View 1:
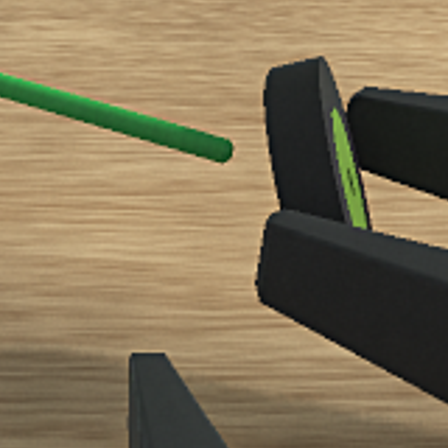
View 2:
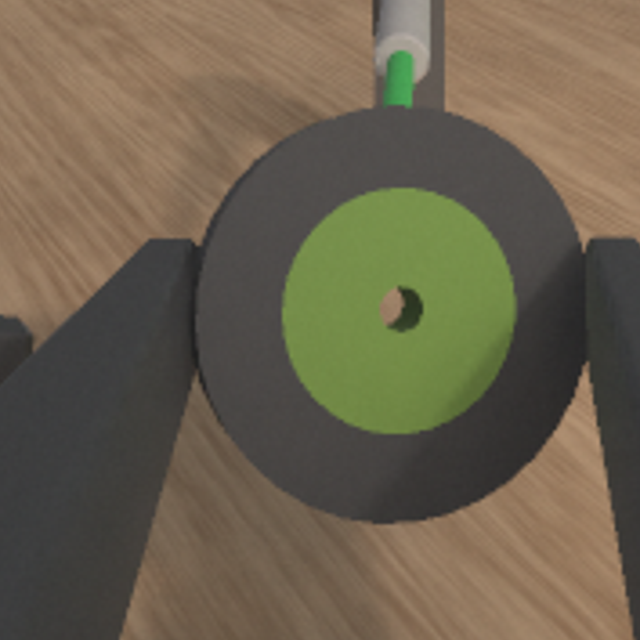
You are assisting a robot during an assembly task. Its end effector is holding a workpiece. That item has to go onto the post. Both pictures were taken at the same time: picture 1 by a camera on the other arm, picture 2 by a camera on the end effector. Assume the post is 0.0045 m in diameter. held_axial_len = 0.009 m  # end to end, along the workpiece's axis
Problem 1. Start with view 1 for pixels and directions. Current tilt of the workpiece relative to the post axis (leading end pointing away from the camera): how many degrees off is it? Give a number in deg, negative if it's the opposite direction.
-1
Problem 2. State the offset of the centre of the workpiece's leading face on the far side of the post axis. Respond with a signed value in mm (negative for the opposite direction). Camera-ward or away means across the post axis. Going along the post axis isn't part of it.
1.9
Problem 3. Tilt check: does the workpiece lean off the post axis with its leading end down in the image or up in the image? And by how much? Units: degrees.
Down, 28°
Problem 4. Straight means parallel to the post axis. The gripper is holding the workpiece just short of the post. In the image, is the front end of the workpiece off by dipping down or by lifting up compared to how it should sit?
down
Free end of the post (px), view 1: x=230, y=153
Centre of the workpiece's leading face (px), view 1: x=297, y=193
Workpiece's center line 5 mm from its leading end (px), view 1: x=326, y=187
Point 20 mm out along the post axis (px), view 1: x=341, y=185
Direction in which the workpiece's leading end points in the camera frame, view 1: [-0.93, 0.21, 0.31]
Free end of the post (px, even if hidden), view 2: x=386, y=224
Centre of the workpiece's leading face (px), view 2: x=382, y=303
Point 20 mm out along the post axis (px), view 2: x=380, y=303
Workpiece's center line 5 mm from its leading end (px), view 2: x=392, y=306
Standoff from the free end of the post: 12.9 mm
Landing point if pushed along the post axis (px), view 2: x=386, y=253
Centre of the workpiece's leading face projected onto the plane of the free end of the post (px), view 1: x=227, y=172
